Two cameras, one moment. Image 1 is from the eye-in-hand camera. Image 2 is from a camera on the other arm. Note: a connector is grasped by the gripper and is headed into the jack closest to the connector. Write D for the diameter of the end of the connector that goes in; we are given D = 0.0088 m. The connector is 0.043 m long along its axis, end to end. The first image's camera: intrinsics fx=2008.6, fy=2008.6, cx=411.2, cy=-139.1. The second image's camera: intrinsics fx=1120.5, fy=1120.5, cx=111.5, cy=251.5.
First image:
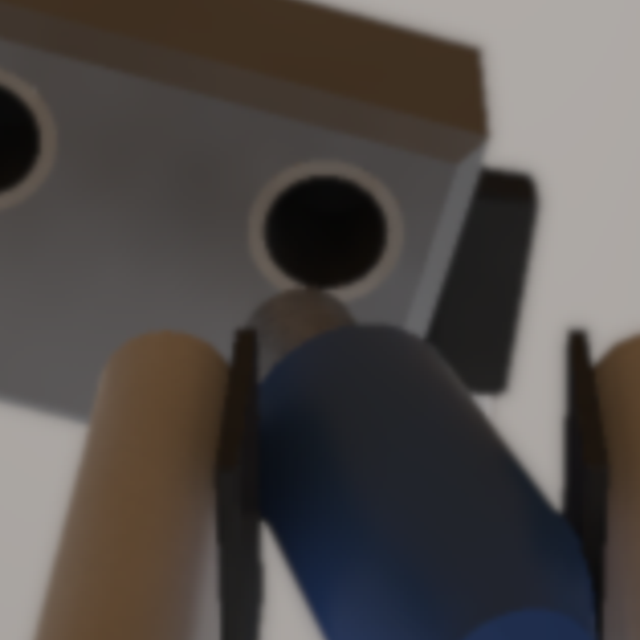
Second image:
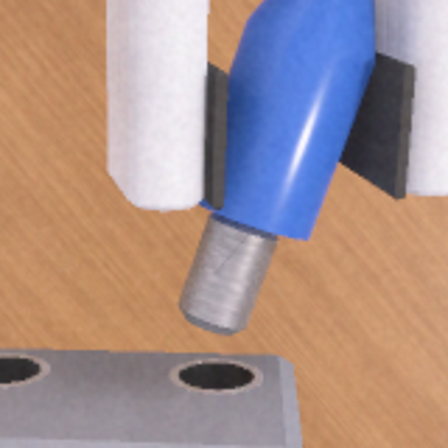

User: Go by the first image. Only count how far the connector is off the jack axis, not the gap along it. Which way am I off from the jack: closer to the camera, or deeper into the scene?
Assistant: Deeper into the scene.
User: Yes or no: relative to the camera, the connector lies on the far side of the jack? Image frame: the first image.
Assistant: Yes
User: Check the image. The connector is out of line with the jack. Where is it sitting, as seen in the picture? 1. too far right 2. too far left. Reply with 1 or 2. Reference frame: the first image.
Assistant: 2
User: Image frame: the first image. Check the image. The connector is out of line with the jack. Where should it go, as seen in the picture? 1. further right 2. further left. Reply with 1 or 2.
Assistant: 1
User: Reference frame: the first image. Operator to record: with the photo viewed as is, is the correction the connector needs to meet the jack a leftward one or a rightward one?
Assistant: Rightward
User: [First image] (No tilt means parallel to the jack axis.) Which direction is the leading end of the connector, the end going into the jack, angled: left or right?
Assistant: left
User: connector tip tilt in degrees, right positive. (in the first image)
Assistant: -19
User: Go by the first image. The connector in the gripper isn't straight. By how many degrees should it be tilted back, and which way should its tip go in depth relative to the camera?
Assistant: 3°, tip toward the camera
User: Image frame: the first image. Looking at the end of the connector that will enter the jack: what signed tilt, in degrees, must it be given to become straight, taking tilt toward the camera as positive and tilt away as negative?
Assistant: 3°
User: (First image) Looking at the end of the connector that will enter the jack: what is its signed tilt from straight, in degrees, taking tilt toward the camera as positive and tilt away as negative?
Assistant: -3°
